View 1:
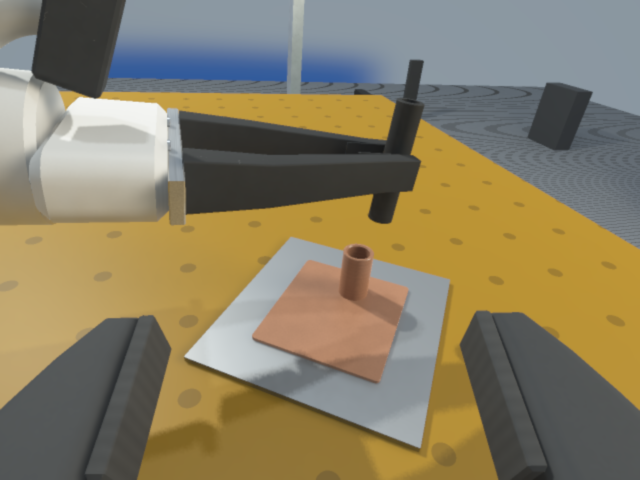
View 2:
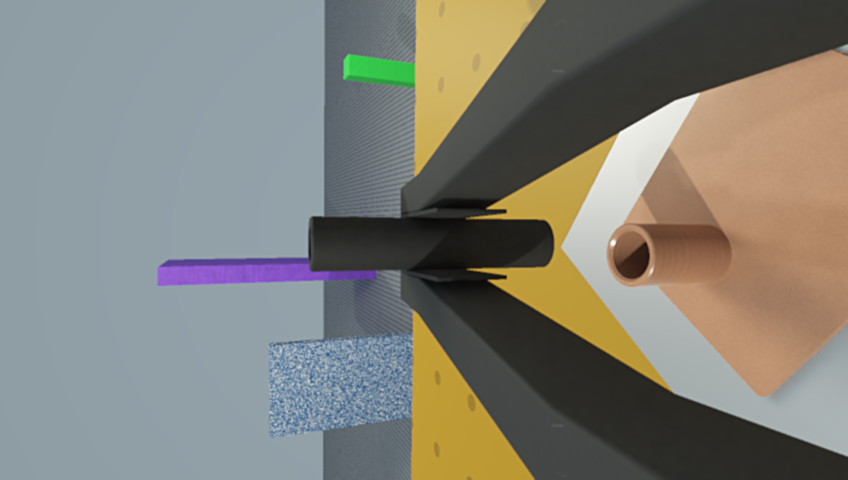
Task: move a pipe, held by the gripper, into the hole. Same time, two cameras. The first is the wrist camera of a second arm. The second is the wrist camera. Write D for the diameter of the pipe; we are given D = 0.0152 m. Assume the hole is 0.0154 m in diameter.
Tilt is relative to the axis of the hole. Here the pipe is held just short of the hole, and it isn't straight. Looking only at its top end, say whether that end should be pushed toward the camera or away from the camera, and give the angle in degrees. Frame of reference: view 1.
Toward the camera, 2°
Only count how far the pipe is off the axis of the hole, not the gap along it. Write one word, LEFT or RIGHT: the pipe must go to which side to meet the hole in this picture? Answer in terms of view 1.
LEFT
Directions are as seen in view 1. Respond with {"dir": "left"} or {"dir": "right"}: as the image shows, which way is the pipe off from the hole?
{"dir": "right"}
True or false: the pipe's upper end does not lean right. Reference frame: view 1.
false
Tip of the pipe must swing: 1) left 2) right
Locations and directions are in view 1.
2
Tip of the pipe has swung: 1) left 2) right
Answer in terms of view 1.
1
